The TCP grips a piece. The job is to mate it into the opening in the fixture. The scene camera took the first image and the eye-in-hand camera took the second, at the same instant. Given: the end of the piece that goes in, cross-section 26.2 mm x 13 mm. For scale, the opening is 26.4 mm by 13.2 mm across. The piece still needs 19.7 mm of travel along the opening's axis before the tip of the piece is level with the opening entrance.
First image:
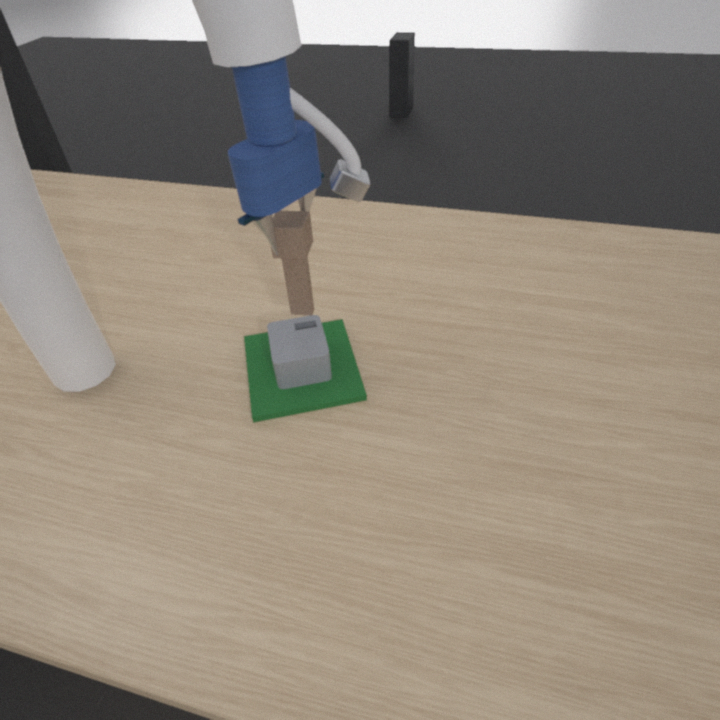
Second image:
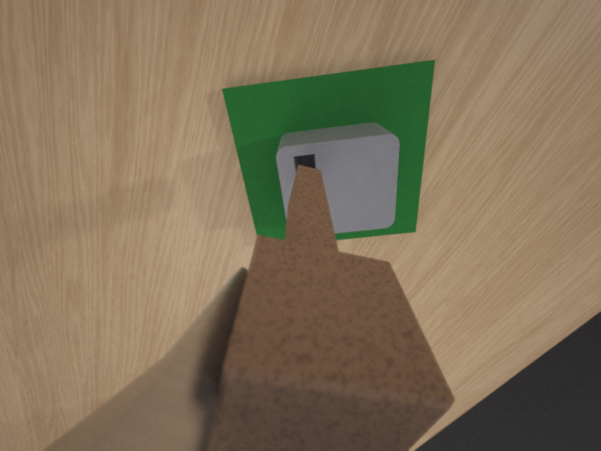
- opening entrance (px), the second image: (306, 175)
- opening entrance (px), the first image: (305, 325)
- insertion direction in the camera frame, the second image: [0.00, -0.50, 0.87]
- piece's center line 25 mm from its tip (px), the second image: (304, 207)
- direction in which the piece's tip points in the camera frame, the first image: [0.04, 0.72, 0.69]
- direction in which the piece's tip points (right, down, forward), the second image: [0.00, -0.50, 0.87]
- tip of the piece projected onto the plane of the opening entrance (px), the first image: (304, 324)
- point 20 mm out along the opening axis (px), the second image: (307, 187)
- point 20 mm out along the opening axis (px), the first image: (303, 312)
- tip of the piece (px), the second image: (303, 188)
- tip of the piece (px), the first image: (302, 311)

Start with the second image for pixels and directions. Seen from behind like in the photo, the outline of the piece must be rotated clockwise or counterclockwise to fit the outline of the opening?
counterclockwise

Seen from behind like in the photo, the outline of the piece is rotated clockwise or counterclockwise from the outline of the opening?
clockwise
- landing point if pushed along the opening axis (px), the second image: (303, 177)
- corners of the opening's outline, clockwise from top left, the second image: (293, 156), (314, 154), (318, 193), (298, 195)

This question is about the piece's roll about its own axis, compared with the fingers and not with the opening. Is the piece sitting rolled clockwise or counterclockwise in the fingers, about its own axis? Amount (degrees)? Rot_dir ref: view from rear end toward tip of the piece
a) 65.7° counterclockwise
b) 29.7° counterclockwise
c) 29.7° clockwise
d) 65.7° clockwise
b
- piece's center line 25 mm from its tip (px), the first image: (300, 295)
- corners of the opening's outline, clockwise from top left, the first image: (294, 323), (315, 320), (316, 326), (295, 330)

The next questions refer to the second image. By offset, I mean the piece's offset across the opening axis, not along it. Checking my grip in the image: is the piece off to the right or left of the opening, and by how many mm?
Left, 2.1 mm

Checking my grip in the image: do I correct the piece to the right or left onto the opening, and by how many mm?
Right, 2.1 mm

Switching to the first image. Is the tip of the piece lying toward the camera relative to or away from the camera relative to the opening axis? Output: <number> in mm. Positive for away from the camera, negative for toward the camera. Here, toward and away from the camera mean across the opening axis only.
2.1
